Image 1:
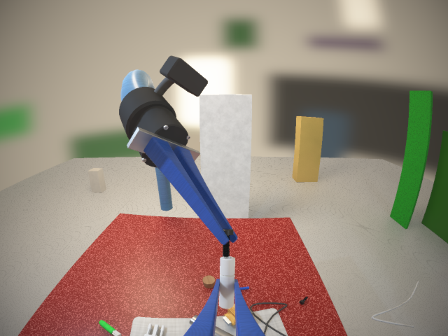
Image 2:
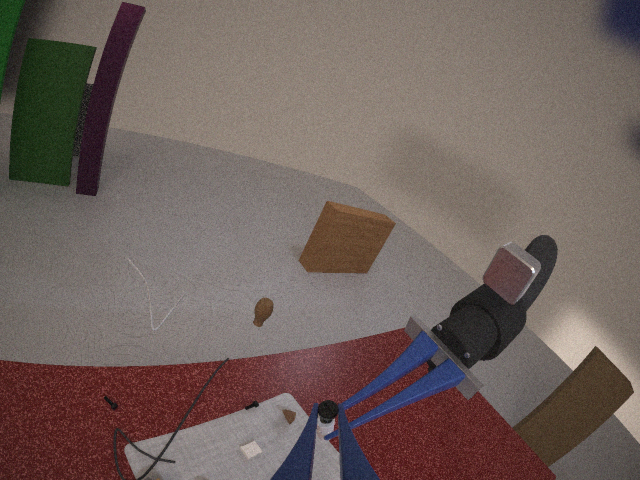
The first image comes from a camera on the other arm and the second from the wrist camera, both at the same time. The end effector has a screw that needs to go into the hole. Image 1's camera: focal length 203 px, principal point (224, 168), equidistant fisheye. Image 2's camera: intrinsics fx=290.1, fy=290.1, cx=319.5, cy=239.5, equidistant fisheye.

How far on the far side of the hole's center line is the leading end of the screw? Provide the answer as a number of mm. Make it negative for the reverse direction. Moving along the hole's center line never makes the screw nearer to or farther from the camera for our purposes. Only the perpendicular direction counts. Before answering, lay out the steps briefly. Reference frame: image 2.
Image 2: tip at (327, 419), hole at (324, 419)
Image 1: tip at (225, 256), hole at (227, 257)
Let g be the gap along the axis, d the offset away from image 2's camera, and s the offset to the right in image 2
s ≈ 1.8 mm
In image 2 it looks -0.2 mm out along the axis: 0.27 g + 0.96 d - 0.02 s = -0.2
In image 1 it looks 1.3 mm out along the axis: 0.98 g - 0.11 d - 0.19 s = 1.3
Solving: g = 1.6 mm, d = -0.6 mm
=> -0.6
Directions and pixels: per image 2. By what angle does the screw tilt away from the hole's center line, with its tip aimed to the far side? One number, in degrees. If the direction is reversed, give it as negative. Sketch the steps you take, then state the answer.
If it were straight, the screw would be seen about 16° from end-on
It's seen about 16° from end-on
Its rear end leans 16 - 16 = 0°
=> 0
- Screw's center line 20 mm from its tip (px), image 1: (226, 231)
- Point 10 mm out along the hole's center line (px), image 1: (228, 245)
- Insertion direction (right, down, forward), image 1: [-0.02, 0.98, -0.22]
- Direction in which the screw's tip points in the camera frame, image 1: [-0.02, 0.98, -0.22]
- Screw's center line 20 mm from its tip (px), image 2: (328, 410)
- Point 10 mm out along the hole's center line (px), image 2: (324, 414)
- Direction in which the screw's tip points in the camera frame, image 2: [0.02, 0.78, 0.63]
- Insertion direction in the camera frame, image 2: [0.02, 0.78, 0.63]
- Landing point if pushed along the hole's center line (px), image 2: (327, 419)
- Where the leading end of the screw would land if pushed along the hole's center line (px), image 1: (225, 258)
